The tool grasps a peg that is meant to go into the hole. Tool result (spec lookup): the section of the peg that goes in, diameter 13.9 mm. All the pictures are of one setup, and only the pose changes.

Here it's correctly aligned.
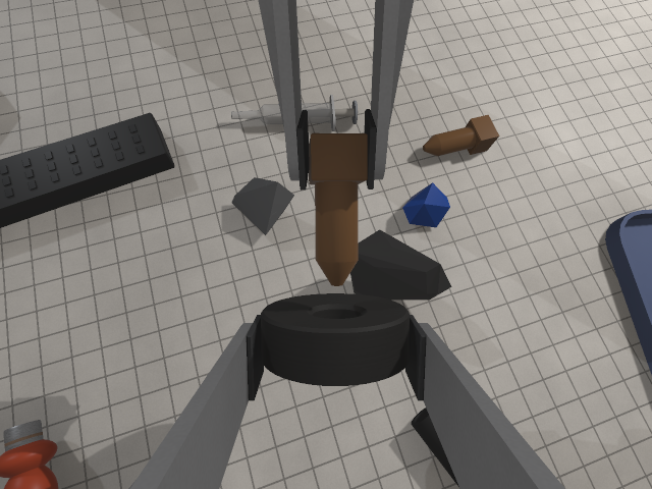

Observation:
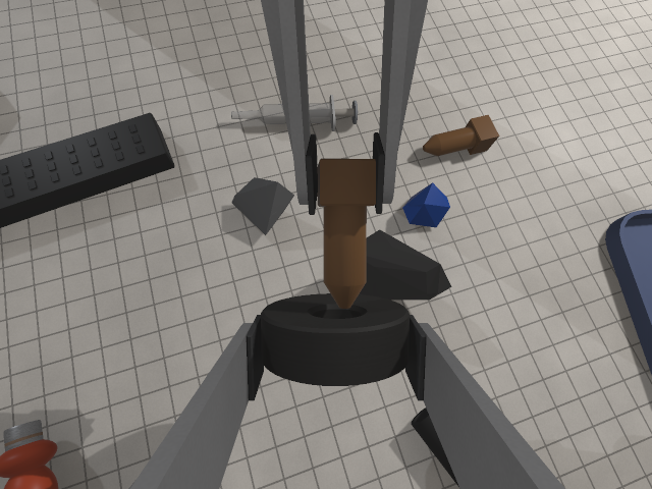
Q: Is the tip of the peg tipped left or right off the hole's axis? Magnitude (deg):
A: 0°
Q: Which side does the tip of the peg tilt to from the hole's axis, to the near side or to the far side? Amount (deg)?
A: 0°
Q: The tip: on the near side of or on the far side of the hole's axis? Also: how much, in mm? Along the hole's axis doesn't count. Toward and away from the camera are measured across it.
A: 0.2 mm to the far side
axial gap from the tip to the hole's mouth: 1.2 mm

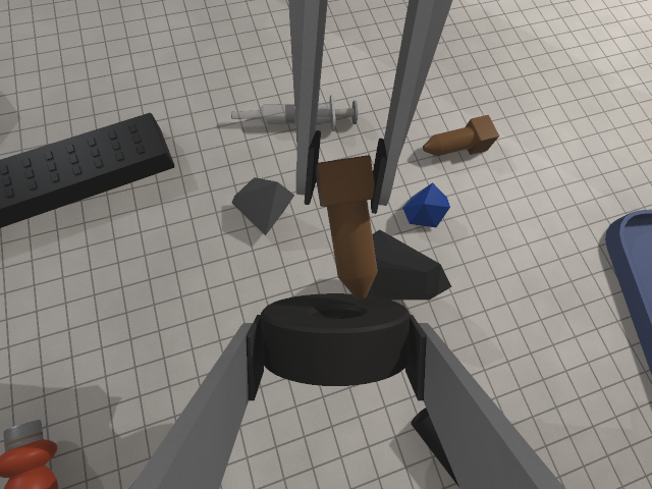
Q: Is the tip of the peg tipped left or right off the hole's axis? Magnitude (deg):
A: 8° right
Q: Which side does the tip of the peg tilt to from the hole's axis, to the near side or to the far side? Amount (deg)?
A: 3° to the far side
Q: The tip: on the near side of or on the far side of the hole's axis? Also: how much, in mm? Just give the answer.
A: 8.3 mm to the far side
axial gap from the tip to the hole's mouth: 2.7 mm

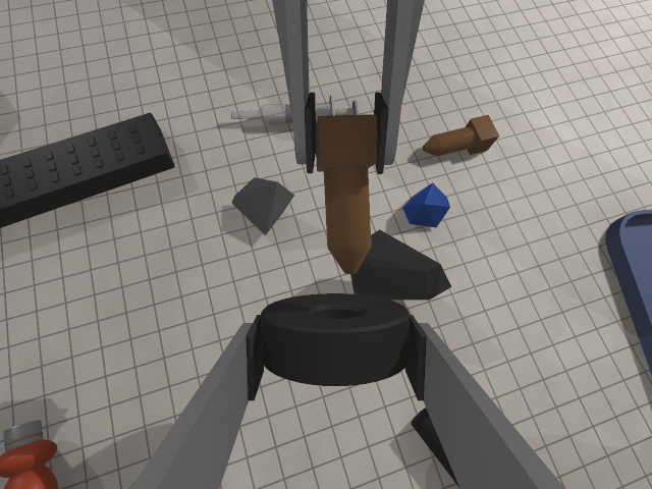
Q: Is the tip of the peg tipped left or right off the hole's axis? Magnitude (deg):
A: 2° right
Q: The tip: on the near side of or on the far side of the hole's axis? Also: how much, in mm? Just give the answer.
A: 3.0 mm to the near side
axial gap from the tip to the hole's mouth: 13.0 mm

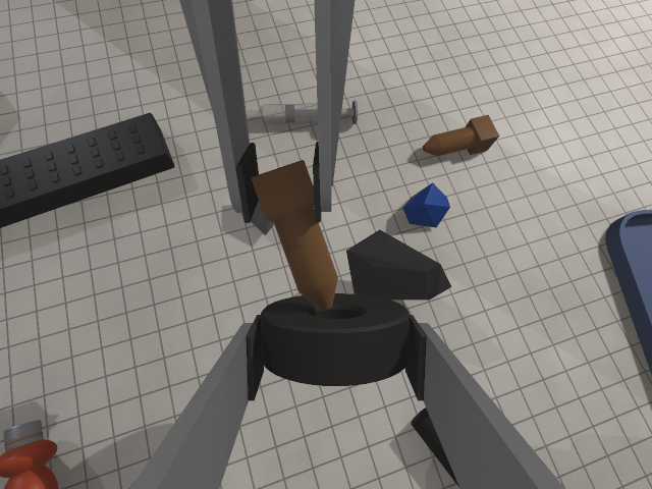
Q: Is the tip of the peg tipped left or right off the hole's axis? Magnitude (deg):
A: 19° right
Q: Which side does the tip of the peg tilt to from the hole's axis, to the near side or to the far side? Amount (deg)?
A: 2° to the near side
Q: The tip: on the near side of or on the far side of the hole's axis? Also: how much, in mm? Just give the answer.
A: 0.3 mm to the far side
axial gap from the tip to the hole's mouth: 0.8 mm

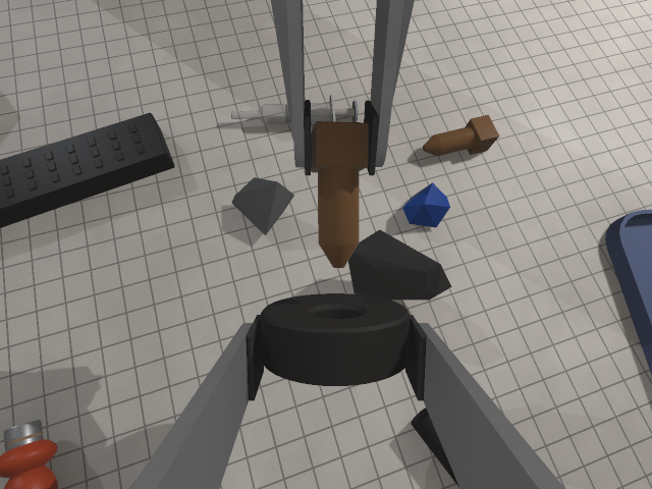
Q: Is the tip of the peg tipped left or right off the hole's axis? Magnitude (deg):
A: 0°
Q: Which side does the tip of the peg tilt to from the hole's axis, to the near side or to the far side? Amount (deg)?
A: 0°
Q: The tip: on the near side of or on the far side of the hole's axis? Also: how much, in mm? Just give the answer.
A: 6.7 mm to the far side
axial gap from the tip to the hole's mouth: 13.5 mm

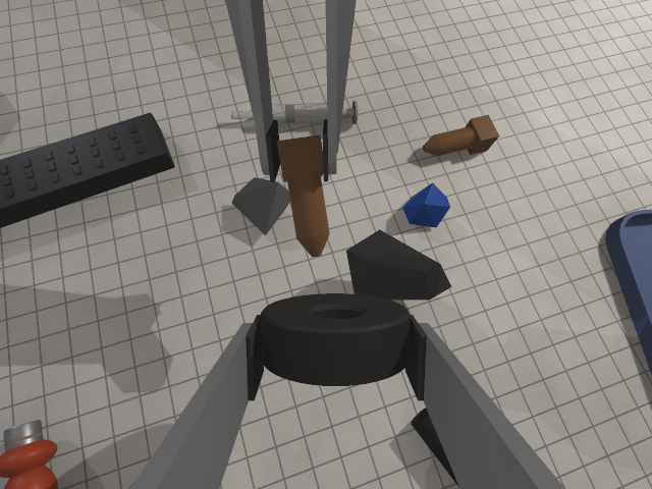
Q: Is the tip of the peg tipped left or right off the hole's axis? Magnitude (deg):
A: 9° right
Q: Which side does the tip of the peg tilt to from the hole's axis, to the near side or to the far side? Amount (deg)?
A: 2° to the near side
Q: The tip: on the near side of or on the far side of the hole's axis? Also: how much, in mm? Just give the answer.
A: 33.1 mm to the far side
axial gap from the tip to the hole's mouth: 14.5 mm

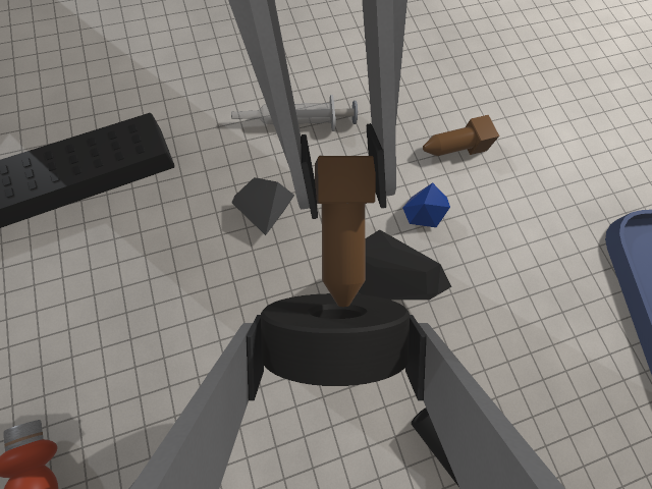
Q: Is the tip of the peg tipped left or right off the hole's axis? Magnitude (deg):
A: 0°
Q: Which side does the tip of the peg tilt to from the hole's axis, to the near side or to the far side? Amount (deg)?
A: 2° to the far side
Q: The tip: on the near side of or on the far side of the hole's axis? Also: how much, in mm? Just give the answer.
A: 0.6 mm to the near side
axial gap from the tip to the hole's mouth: 1.9 mm
